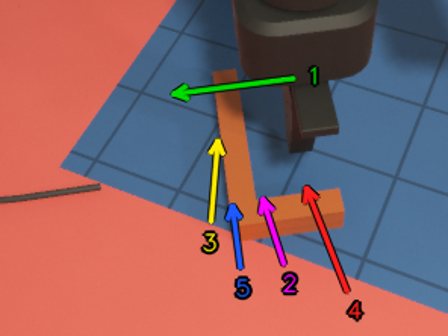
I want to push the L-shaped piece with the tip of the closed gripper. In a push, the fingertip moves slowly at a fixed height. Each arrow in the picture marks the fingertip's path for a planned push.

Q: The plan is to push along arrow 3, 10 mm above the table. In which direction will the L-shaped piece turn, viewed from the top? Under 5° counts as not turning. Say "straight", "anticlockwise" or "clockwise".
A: straight
